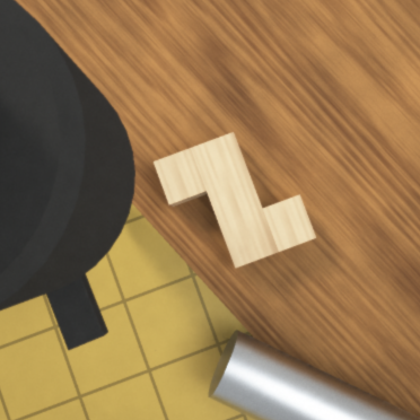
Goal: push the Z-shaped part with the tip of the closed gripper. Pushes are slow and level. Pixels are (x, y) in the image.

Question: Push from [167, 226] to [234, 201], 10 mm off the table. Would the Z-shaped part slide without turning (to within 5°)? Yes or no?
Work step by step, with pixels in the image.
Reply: In the image, it goes mostly right.
The center of mass is at [234, 200].
The push's line passes through the center of mass.
Pushing right, through the center of mass, slides it with almost no turn.
Answer: Yes
